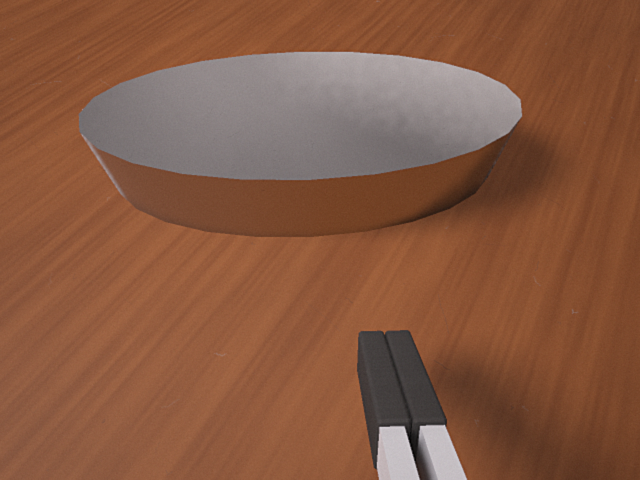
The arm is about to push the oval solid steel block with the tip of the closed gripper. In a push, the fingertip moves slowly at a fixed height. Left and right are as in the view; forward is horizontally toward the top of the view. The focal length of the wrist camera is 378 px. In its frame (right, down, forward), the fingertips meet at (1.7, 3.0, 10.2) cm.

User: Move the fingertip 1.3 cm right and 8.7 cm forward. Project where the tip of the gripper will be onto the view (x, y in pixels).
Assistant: (395, 132)

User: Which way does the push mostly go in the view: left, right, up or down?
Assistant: up

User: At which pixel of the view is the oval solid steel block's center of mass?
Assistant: (306, 140)

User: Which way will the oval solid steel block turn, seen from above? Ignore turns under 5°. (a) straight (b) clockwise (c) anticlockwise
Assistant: c

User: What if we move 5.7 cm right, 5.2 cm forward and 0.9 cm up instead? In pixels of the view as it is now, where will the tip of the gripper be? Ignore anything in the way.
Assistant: (546, 185)

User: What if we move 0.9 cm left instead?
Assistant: (348, 350)
